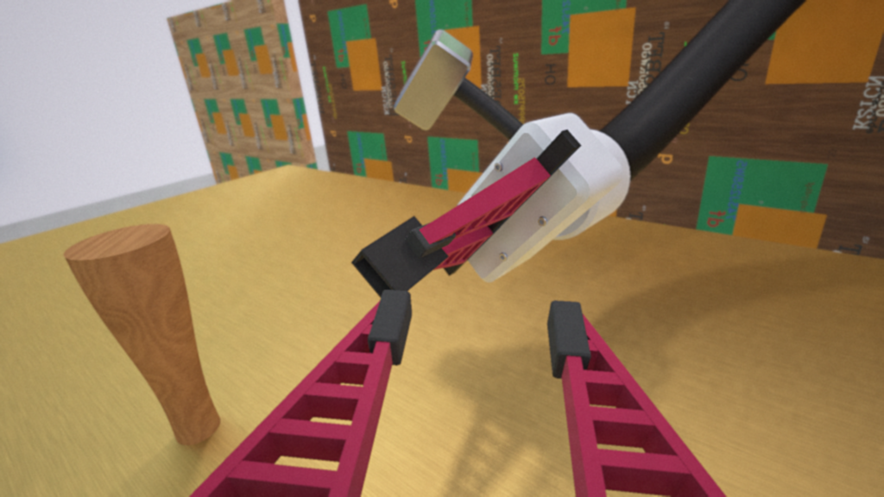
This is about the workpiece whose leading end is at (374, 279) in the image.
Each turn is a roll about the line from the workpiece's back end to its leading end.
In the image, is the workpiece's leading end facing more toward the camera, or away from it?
Toward

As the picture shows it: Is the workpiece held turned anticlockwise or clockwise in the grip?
Clockwise
